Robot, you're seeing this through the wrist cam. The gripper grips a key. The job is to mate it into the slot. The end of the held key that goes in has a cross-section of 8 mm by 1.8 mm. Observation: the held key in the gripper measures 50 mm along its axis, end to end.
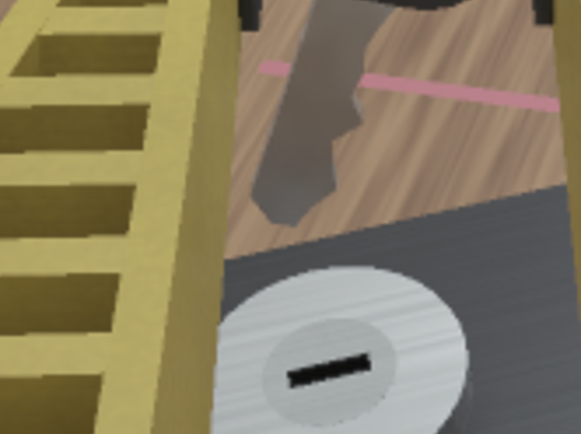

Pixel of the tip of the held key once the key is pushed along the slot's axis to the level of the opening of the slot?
[314, 357]
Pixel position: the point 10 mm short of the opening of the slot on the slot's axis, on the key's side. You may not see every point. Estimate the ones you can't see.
[314, 304]
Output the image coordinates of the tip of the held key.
[283, 218]
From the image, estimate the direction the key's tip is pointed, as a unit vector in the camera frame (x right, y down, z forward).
[-0.32, 0.78, 0.54]
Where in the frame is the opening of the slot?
[329, 370]
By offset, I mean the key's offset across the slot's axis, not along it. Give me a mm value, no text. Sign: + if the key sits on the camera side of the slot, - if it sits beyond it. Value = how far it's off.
-2.3
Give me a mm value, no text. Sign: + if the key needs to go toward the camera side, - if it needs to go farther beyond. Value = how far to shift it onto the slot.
2.3
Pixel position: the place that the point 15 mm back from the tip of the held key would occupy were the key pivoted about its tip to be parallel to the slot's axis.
[257, 104]
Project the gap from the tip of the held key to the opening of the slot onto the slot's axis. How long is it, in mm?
20.4 mm
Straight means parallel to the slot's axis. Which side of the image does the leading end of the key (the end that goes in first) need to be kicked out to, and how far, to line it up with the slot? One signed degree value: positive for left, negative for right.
-22°
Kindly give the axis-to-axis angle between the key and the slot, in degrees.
23
